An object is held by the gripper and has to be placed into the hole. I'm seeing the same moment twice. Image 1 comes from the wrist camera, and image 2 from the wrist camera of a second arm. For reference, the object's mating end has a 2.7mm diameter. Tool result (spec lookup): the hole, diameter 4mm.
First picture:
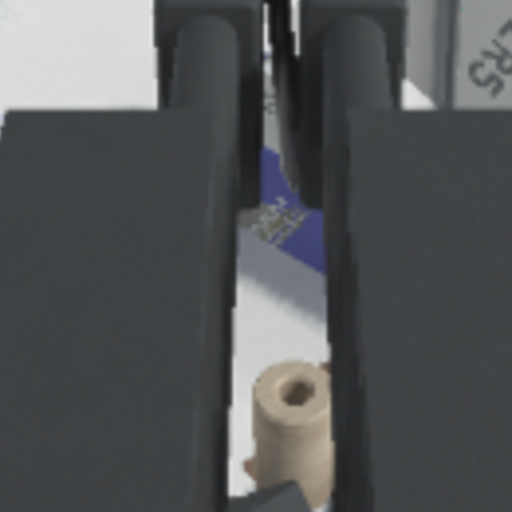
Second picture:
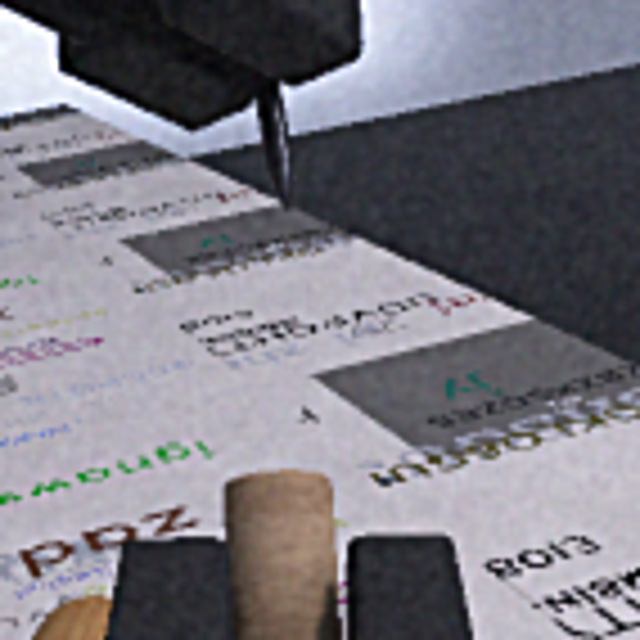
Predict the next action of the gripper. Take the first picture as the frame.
Tilt the object's tail end 4° right and 4° to the far side, pivoting on its tip. Move the object 4.3 mm to the near side. Then push it straight in.

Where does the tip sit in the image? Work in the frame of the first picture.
(295, 194)

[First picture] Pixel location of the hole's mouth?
(294, 389)

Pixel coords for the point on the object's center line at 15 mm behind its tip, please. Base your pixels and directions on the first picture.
(286, 92)

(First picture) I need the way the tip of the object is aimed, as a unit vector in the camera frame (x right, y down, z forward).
[0.07, 0.81, 0.59]

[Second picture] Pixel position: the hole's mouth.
(276, 481)

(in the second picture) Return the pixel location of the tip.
(288, 212)

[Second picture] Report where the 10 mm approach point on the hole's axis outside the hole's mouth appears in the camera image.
(269, 375)

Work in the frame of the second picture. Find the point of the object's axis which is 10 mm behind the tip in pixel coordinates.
(271, 113)

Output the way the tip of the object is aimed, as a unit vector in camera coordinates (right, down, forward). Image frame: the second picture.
[0.16, 0.98, -0.10]

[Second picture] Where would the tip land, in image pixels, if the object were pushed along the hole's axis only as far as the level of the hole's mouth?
(306, 487)

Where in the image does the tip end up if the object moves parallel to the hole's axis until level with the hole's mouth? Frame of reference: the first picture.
(294, 362)

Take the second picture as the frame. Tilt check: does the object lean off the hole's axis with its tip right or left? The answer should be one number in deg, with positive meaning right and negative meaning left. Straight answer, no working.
6
